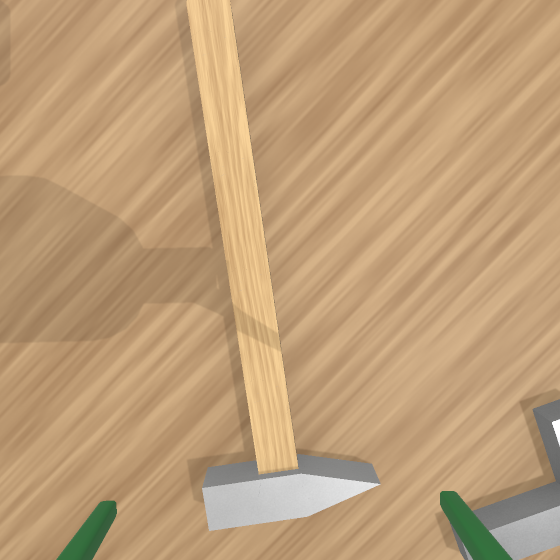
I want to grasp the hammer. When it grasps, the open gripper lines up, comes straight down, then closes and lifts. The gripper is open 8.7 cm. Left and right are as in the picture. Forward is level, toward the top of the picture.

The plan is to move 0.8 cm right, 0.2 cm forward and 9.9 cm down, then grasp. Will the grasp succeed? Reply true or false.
true

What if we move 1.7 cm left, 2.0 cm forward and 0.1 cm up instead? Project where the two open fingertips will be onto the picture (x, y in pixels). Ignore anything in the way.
(48, 436) and (378, 427)

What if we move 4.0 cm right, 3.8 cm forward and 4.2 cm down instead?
(268, 335) and (518, 329)

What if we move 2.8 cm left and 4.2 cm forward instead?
(3, 354) and (337, 346)

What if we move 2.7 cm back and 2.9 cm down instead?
(145, 540) and (409, 532)

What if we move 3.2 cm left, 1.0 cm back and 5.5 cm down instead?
(76, 455) and (307, 448)
